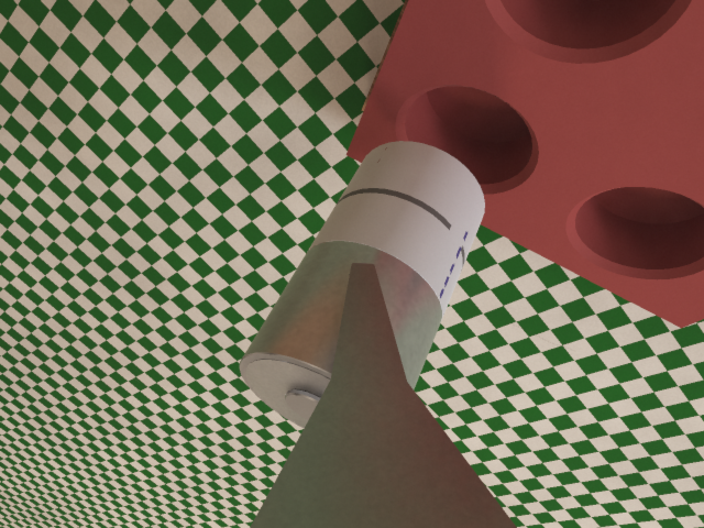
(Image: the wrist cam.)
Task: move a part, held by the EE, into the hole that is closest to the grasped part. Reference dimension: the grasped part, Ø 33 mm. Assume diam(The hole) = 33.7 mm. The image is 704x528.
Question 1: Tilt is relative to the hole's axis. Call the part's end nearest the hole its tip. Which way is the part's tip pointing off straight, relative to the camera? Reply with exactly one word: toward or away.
away
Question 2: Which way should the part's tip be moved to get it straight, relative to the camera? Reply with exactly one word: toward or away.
toward
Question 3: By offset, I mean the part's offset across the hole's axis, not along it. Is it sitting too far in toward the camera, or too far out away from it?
Too far out away from it
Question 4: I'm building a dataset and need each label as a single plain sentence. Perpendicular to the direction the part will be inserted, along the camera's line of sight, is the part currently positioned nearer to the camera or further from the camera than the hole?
It is positioned further from the camera.
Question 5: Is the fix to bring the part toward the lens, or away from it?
Toward the lens, 4 mm.
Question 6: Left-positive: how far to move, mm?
-5 mm
